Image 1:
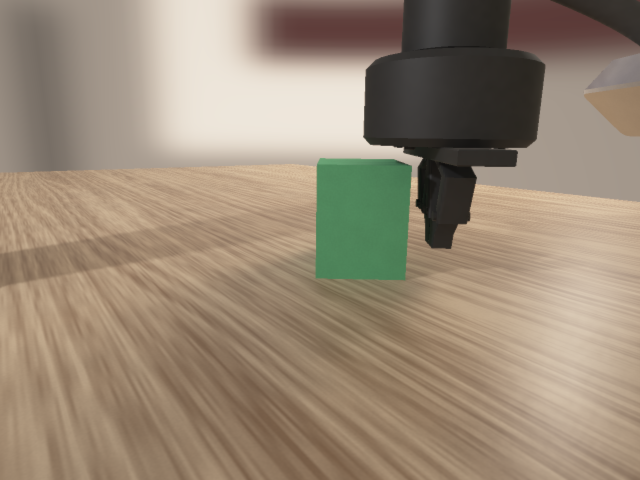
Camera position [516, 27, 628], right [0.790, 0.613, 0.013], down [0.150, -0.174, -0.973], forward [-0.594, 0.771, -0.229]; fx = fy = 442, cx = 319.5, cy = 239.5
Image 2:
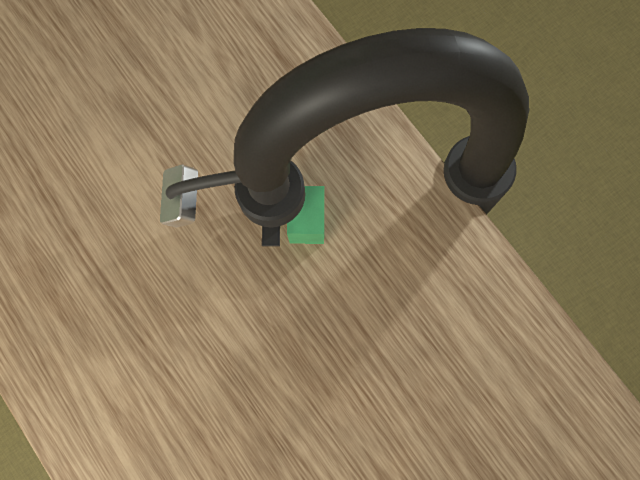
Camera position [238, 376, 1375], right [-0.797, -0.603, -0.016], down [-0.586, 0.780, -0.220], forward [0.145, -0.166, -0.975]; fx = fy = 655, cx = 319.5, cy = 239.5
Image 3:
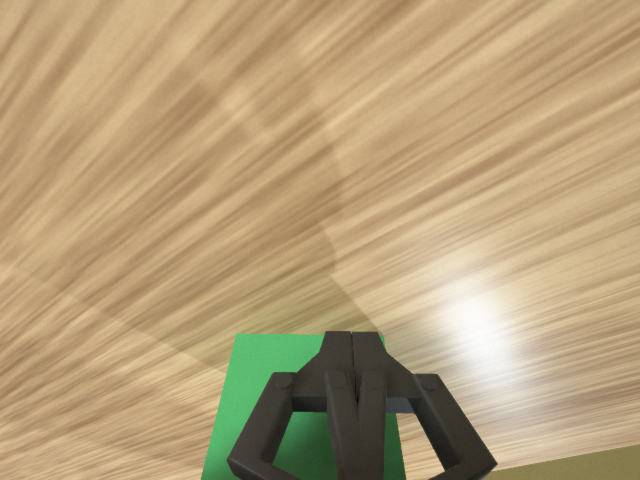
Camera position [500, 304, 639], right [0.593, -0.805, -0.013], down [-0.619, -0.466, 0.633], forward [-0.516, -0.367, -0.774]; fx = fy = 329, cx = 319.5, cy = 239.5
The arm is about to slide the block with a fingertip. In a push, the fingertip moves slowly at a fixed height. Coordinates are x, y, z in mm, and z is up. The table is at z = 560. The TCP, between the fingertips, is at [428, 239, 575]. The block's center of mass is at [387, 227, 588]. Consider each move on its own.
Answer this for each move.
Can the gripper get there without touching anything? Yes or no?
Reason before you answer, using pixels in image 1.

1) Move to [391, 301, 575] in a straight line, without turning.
Path of the gripper's tip: [437, 244] to [422, 219]
Height above the table: 15 mm to 15 mm
Nothing is in the way.
Answer: Yes

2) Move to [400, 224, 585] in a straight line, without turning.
Path of the gripper's tip: [437, 244] to [375, 221]
Height above the table: 15 mm to 25 mm
After 12 mm, a finger hits the block at [403, 206].
Answer: No

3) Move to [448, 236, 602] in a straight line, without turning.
Path of the gripper's tip: [437, 244] to [478, 194]
Height above the table: 15 mm to 42 mm
Nothing is in the way.
Answer: Yes

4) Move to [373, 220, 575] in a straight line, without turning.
Path of the gripper's tip: [437, 244] to [328, 235]
Height above the table: 15 mm to 15 mm
After 12 mm, a finger hits the block at [402, 212].
Answer: No

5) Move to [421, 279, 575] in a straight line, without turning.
Path of the gripper's tip: [437, 244] to [452, 230]
Height above the table: 15 mm to 15 mm
Nothing is in the way.
Answer: Yes
